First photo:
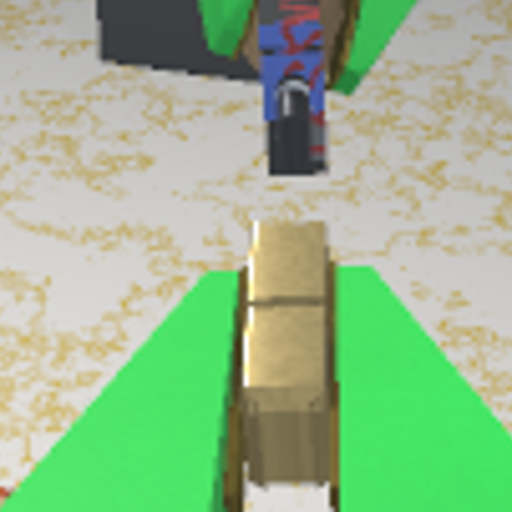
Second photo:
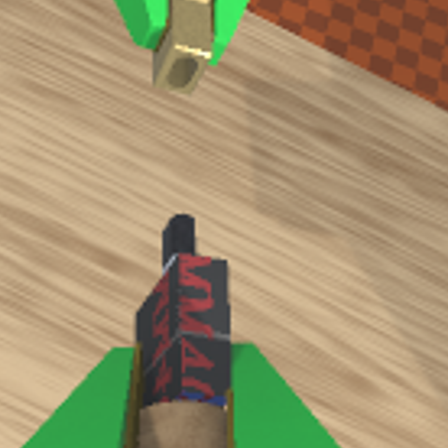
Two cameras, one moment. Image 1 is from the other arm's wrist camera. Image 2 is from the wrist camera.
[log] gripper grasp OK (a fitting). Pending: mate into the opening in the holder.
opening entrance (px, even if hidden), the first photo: (292, 266)
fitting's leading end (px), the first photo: (294, 143)
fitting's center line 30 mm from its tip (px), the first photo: (292, 31)
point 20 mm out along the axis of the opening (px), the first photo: (295, 152)
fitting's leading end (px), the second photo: (178, 225)
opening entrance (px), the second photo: (182, 72)
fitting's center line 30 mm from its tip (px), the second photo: (181, 421)
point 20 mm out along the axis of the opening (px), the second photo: (183, 173)
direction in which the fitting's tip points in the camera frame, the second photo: [-0.02, -0.87, 0.49]
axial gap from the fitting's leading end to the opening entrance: 27.1 mm
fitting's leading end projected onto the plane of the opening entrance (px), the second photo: (177, 86)
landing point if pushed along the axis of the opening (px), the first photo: (290, 295)
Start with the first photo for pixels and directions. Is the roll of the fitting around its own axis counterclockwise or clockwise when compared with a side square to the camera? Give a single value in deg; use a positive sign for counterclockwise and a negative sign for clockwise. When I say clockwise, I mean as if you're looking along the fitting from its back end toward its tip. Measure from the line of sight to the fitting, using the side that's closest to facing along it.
-2
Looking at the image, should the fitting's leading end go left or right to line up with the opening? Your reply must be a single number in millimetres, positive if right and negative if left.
0.1
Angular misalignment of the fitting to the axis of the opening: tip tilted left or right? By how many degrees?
right, 1°
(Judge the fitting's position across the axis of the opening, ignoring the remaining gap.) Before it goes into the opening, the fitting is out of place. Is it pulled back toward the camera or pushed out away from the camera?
Pushed out
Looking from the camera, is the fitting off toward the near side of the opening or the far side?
Far side
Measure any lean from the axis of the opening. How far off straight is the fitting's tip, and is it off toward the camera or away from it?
3°, toward the camera
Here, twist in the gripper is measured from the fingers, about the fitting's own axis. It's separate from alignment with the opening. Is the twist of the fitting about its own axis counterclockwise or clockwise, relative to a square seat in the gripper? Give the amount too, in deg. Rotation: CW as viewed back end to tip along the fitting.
clockwise, 23°
